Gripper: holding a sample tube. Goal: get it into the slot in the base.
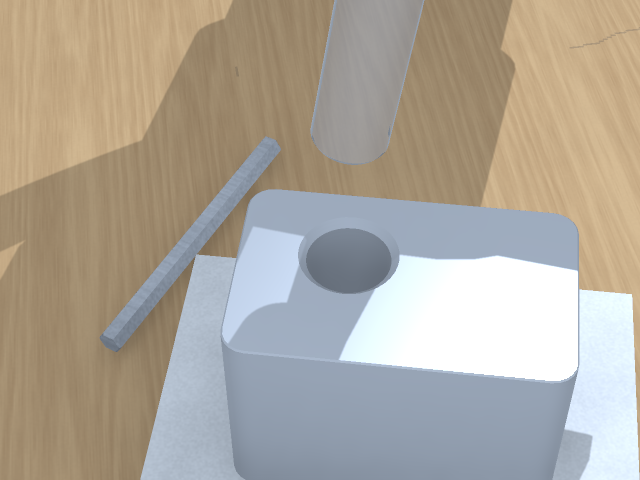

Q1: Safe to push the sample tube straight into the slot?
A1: Not yet. Swing the sample tube's top 9° left, pivoting on its lower end. Move the sample tube 1.3 mm away from the camera. Then slide it straight in.
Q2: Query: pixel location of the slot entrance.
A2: (348, 254)
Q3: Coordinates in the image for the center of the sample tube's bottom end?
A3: (349, 139)
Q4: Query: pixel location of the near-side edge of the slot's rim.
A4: (348, 287)
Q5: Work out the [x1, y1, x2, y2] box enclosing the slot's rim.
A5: [306, 222, 391, 287]
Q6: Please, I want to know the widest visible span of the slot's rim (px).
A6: 86 px
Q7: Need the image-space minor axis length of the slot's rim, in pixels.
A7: 64 px
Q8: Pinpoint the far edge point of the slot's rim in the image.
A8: (349, 223)
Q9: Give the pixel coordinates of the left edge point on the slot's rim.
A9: (306, 254)
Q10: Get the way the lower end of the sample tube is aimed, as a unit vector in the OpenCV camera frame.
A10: [-0.14, 0.67, 0.73]
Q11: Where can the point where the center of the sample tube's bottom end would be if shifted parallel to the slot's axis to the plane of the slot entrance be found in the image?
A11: (347, 259)
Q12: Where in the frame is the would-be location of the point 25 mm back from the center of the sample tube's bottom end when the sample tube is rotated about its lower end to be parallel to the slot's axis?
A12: (350, 25)
